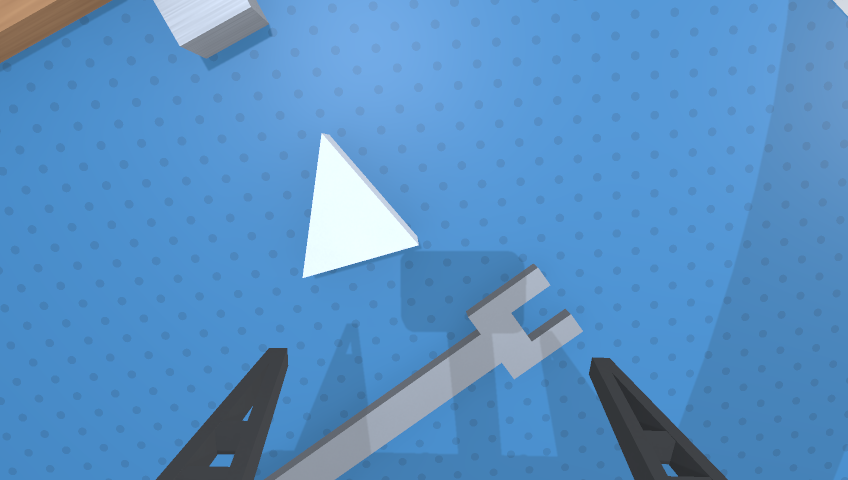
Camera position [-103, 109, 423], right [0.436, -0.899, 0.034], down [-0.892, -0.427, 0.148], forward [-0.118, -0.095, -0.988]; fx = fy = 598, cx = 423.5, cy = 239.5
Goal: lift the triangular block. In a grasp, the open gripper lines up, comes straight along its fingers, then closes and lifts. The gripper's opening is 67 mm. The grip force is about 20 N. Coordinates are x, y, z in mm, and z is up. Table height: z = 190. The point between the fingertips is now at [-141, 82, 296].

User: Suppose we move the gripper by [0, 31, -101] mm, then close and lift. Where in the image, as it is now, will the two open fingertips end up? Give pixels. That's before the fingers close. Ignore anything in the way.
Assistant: [263, 232] and [438, 239]

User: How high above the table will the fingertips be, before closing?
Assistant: 5 mm

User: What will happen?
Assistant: It's held firmly, and lifts cleanly.

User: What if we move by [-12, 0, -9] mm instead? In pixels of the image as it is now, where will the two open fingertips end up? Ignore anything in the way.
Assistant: [274, 387] and [555, 394]

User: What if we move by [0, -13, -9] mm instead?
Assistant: [347, 366] and [627, 374]

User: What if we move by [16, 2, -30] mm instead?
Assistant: [329, 262] and [579, 271]
